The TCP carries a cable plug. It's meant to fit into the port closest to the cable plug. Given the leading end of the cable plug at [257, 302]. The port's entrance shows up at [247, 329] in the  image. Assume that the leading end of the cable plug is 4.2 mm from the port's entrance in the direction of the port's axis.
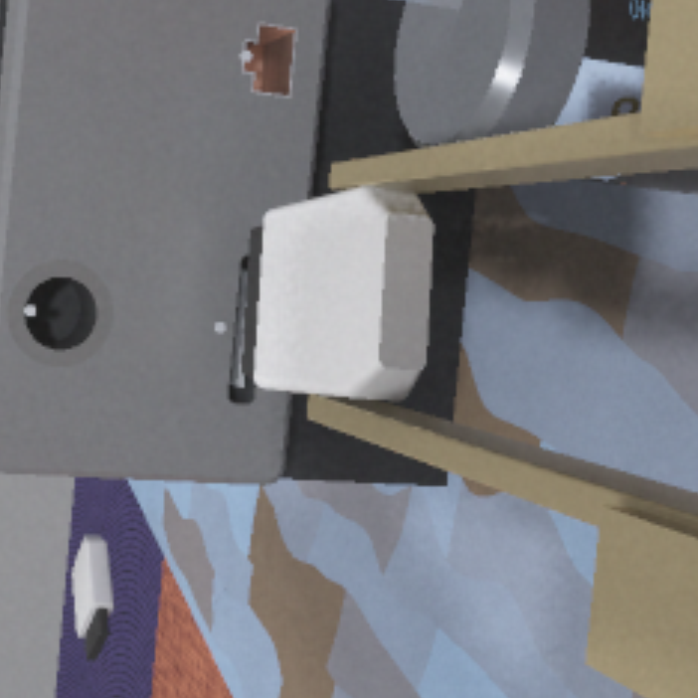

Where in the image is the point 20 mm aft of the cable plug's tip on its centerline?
[310, 298]
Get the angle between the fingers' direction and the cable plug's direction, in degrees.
6°
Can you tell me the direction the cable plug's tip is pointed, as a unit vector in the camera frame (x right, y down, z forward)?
[-0.32, 0.05, 0.95]
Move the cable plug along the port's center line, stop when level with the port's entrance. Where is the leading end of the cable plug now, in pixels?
[248, 300]
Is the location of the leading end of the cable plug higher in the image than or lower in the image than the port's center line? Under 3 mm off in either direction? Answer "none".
higher
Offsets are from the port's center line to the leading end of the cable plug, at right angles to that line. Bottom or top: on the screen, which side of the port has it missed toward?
top
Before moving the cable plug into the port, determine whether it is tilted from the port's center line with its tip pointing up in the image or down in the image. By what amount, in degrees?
down, 5°
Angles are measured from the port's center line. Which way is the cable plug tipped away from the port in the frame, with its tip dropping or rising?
dropping
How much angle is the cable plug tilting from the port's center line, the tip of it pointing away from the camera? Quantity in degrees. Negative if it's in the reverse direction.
-3
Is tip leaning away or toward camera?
toward
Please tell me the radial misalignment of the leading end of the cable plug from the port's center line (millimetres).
5 mm
